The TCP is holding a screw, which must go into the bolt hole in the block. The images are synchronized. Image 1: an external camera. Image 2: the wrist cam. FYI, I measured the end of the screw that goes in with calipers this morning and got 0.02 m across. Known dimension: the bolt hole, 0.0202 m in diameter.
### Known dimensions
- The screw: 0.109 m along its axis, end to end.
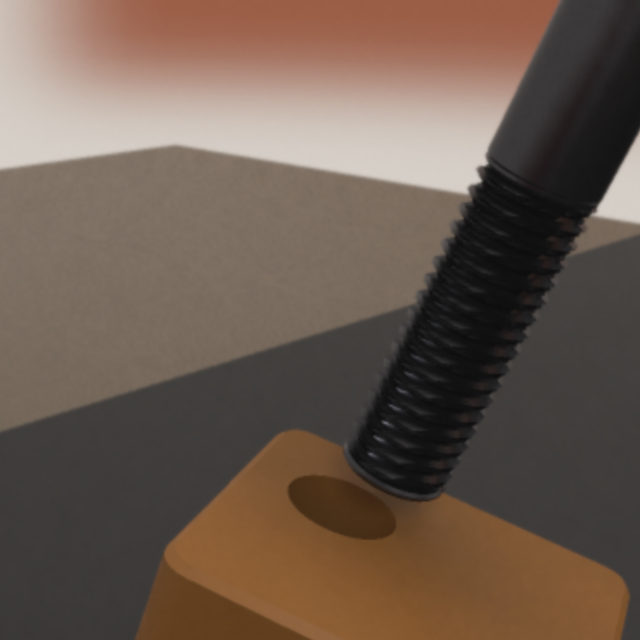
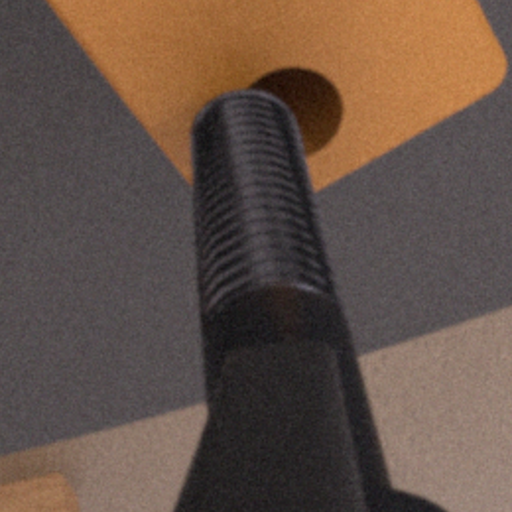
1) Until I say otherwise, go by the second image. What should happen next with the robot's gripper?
Swing the screw's back end 4 degrees away from the camera, pivoting on its tip. Shift the screw 9.0 mm right and 2.1 mm away from the camera. Then push it straight in.
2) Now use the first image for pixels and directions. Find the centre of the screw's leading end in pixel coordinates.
(391, 471)
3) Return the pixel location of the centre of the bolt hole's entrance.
(342, 506)
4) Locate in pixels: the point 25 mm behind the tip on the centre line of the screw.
(453, 351)
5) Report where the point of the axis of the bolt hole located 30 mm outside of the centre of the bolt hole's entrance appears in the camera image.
(403, 355)
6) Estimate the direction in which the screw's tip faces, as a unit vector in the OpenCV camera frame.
[-0.34, 0.79, 0.51]
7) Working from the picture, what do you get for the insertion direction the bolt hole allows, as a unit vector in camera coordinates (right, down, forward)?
[-0.28, 0.82, 0.50]
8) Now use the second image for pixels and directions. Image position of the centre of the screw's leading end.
(244, 135)
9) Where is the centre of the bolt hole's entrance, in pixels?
(290, 115)
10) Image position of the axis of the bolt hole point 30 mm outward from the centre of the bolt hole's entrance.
(317, 209)
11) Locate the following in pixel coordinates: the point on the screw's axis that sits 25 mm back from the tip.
(255, 211)
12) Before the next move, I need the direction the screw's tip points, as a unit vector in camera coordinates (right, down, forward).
[-0.19, -0.42, 0.89]
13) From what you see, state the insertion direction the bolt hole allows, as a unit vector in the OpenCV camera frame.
[-0.22, -0.47, 0.85]
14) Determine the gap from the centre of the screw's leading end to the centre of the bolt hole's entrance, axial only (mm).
6.4
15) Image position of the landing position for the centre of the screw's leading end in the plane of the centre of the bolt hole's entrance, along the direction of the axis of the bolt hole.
(240, 117)
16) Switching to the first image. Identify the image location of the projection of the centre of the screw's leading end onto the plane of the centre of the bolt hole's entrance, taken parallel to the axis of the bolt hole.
(378, 501)
